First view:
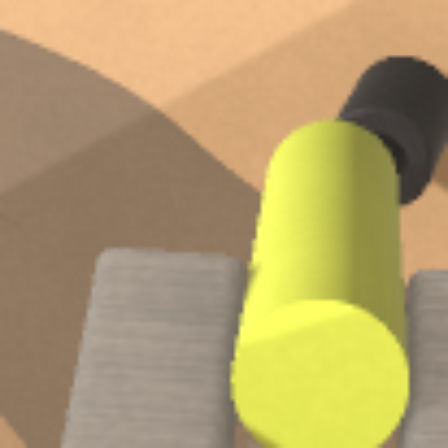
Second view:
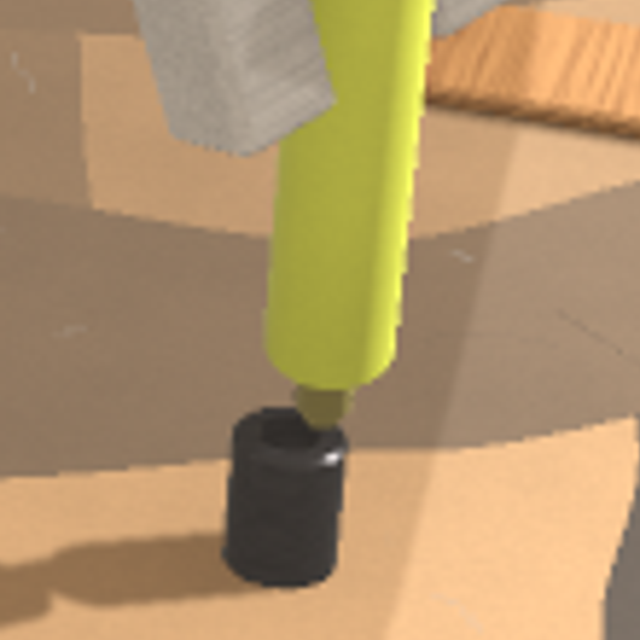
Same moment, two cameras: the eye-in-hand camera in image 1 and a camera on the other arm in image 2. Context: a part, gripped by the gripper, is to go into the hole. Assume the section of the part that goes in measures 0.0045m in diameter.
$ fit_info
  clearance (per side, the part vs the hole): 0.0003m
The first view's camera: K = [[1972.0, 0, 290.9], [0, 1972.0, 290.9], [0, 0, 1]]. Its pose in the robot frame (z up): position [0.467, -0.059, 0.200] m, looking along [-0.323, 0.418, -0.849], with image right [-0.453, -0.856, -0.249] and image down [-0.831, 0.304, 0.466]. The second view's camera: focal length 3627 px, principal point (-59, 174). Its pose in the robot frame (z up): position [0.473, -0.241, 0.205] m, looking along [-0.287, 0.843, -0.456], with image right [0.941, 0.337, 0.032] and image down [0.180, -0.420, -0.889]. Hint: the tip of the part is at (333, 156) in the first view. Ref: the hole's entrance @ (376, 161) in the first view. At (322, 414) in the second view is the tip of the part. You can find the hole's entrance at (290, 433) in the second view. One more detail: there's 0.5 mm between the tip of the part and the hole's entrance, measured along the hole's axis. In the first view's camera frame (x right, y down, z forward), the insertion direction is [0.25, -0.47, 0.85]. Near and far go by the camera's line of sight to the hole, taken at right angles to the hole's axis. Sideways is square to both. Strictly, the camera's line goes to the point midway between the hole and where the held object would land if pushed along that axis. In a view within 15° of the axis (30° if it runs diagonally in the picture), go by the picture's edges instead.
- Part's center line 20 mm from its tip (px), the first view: (329, 229)
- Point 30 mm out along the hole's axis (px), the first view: (281, 344)
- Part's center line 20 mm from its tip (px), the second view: (339, 230)
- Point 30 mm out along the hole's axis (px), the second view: (320, 86)
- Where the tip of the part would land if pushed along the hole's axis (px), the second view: (321, 420)
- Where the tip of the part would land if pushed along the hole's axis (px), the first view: (334, 154)
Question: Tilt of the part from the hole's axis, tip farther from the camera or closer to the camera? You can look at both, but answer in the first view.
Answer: Farther
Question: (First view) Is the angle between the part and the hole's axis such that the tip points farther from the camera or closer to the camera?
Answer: Farther
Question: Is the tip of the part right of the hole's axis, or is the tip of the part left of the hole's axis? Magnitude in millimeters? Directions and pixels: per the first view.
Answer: 3.2 mm left
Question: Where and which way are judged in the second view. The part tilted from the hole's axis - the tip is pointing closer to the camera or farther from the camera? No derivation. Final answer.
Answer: Farther
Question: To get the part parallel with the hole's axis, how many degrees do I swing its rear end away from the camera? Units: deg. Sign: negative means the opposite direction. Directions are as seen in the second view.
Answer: +15.9
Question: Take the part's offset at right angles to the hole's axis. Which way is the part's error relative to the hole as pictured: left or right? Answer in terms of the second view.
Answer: Right
